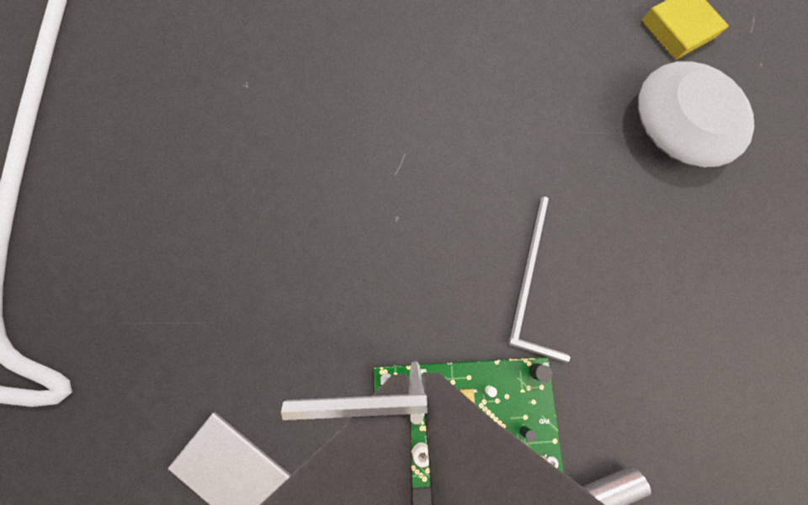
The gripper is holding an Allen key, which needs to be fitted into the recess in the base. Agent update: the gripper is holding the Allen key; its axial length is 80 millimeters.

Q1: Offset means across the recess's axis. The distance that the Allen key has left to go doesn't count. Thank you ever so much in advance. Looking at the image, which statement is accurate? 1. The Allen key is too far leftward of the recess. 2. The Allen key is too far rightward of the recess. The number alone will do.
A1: 1
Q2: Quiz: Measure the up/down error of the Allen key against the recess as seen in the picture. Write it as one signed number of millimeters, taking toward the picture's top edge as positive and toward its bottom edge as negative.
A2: +37 mm
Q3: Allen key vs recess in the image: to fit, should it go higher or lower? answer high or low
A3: low
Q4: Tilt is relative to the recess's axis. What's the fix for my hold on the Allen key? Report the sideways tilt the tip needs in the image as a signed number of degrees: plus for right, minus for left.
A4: -5.4°
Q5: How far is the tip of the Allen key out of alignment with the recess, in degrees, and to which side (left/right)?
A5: 5.4 degrees, right
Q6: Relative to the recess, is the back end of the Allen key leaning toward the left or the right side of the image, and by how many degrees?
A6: Toward the left side, 5.4 degrees
